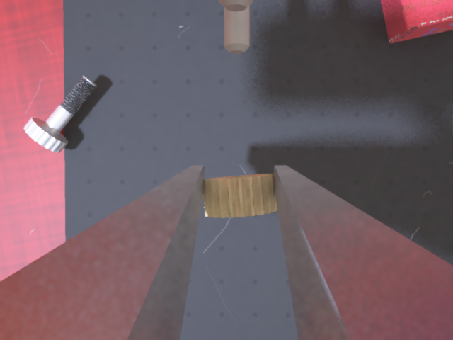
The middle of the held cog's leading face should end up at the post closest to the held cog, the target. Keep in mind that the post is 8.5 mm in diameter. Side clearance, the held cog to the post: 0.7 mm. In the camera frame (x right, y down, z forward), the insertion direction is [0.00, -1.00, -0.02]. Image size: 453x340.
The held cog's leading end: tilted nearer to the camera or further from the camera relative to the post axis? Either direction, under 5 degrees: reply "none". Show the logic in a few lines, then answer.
If it were straight, the held cog would be seen about 92° from end-on
It's seen about 92° from end-on
Its tail end leans 92 - 92 = 0°
Answer: none
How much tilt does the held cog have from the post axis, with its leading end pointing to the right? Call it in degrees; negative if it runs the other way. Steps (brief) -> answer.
Leading end at [238, 176]
10 mm back along its center line: [240, 203]
If it were straight, that would be at [238, 203]
The difference has a component of 2.2 px to the right
At about 2.69 px/mm, that's 2.2 / 2.69 = 0.8 mm
Its tail end leans asin(0.8 / 10) = 5° that way, so its leading end points to the left
Answer: -5
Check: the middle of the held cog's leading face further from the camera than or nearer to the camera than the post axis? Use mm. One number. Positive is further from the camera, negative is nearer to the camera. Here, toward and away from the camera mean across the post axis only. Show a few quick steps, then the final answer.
Leading end at [238, 176], post at [236, 52]
Gap along the axis ≈ 43.1 mm
Pushed straight on, it lands at [238, 59]
Its miss has a component of 7.9 px further from the camera
Scale that way ≈ 0.69 px/mm
Offset = 7.9 / 0.69 = 11.4 mm
Answer: 11.4
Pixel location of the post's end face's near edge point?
[236, 50]
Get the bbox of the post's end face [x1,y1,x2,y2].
[229, 50, 244, 53]
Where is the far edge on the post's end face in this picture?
[236, 53]
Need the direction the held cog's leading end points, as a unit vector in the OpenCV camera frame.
[-0.08, -1.00, -0.02]
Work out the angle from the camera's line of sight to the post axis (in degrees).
76
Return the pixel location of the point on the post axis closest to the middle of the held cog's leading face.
[236, 178]
